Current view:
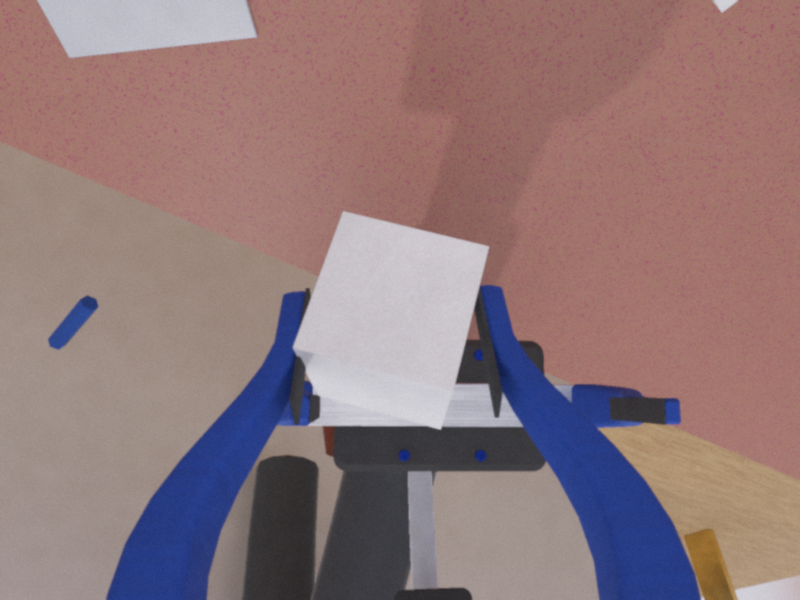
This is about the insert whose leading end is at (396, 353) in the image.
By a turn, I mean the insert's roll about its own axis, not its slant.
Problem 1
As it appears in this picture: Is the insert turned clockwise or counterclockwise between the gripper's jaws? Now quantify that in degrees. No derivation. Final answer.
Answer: 18 degrees clockwise
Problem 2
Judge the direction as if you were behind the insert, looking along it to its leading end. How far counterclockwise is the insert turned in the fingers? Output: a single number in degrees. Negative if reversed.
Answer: -18
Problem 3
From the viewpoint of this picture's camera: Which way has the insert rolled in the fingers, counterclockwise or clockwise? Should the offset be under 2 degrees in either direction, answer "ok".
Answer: Clockwise
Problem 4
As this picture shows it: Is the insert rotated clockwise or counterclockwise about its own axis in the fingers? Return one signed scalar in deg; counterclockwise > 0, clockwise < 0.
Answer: -18
